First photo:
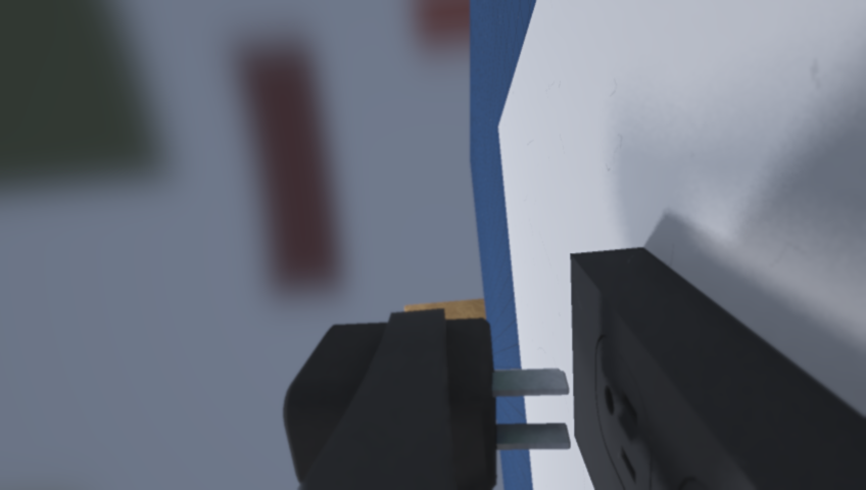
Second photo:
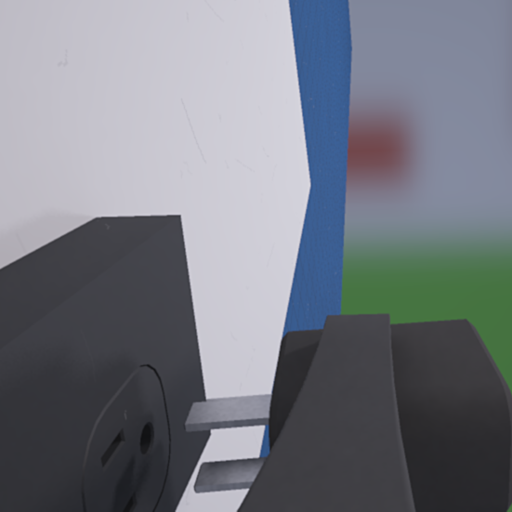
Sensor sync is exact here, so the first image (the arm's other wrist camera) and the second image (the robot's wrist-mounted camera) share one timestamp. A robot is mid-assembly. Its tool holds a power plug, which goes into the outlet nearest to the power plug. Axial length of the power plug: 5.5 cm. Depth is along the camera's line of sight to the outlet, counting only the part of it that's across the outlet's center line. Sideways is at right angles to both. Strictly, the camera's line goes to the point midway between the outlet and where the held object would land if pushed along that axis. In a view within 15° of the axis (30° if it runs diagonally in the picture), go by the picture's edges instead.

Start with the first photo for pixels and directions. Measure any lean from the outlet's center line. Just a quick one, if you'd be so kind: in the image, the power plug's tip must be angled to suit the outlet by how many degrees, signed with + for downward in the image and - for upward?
-3°
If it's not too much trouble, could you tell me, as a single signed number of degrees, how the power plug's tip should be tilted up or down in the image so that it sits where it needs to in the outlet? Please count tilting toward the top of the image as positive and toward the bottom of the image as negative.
+3°
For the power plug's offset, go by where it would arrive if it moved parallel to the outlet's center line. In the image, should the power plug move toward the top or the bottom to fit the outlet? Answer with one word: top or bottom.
bottom
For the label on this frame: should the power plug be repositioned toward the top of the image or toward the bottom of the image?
Bottom
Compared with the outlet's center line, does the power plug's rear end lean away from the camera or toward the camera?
away
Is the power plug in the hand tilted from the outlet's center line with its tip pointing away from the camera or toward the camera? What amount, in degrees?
5° toward
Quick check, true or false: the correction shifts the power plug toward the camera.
True
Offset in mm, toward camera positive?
-7 mm
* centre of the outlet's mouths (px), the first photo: (619, 418)
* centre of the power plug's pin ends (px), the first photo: (564, 394)
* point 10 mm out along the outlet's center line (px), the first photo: (567, 422)
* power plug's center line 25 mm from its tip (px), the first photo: (448, 397)
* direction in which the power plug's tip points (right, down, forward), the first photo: [0.99, -0.07, -0.13]
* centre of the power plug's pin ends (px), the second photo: (198, 429)
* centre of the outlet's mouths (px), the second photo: (133, 461)
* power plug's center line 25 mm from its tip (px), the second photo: (333, 419)
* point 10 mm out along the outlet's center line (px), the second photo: (191, 459)
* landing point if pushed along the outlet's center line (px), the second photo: (153, 430)
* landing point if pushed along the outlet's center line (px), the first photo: (605, 391)
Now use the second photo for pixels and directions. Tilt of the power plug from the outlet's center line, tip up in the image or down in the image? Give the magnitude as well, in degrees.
3° down
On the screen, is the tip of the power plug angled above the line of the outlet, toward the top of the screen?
No
